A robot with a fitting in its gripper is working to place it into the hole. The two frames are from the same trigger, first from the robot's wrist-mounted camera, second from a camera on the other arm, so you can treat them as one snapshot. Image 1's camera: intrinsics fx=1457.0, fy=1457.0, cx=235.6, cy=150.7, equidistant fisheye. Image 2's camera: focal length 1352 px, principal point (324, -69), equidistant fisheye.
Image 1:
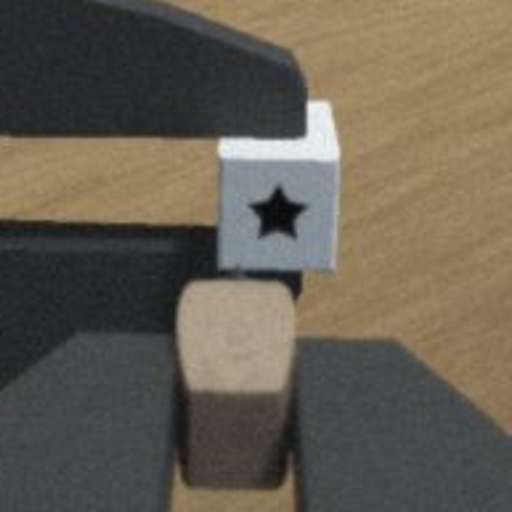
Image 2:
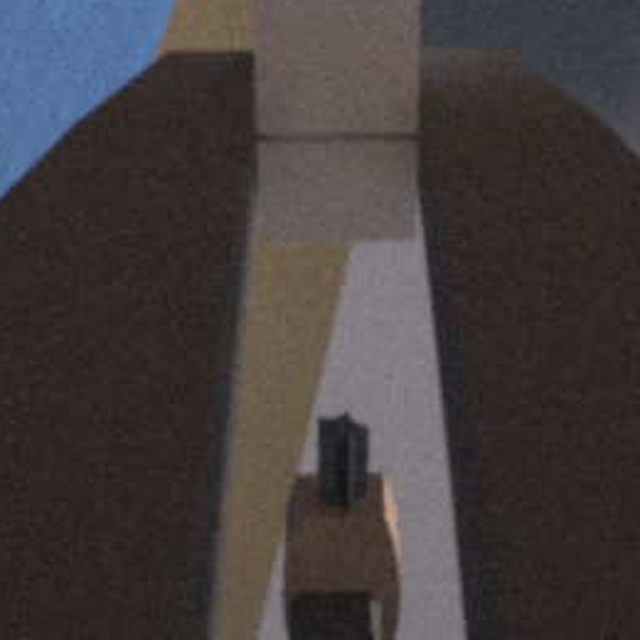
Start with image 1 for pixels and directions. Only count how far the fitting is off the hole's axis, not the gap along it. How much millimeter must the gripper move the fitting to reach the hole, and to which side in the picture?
4.3 mm to the right
